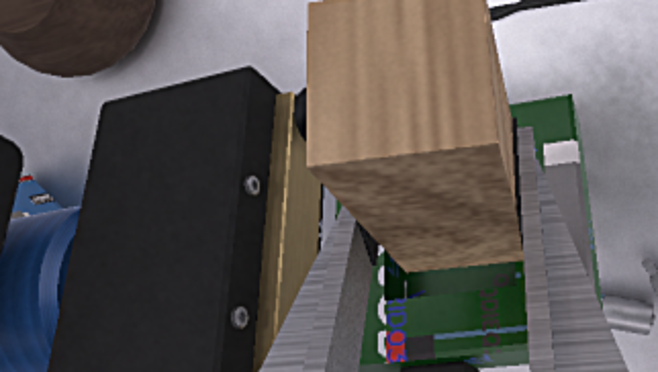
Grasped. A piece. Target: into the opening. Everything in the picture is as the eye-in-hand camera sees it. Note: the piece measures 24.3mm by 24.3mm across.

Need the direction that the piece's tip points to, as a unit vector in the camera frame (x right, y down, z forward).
[0.17, 0.37, 0.92]
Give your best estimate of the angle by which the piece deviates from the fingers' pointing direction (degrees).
60.8
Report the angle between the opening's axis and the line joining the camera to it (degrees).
26.2
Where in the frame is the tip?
[462, 207]
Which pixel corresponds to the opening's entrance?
[446, 229]
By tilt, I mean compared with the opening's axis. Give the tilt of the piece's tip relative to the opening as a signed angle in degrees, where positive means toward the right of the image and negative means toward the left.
-6.9°
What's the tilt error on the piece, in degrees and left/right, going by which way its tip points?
6.9° left
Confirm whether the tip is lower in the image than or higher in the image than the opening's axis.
lower
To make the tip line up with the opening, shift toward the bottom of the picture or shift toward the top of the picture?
up
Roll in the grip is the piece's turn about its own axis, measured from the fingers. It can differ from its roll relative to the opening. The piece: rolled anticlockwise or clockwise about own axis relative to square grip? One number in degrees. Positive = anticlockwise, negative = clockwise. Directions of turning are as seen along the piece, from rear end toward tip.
+0.9
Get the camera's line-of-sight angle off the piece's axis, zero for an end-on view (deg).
19.5
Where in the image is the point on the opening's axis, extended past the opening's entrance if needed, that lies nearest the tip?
[417, 193]
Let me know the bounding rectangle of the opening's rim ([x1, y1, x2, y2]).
[384, 160, 516, 301]
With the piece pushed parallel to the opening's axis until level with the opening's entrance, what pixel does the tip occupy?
[488, 242]
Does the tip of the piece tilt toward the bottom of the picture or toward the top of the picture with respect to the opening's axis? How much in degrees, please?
4.6° up
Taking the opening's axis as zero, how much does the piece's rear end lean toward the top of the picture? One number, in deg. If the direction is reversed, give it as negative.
-4.6
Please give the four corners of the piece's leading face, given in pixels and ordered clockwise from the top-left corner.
[401, 158], [517, 144], [529, 260], [406, 272]
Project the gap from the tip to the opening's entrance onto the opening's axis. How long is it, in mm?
21.5 mm
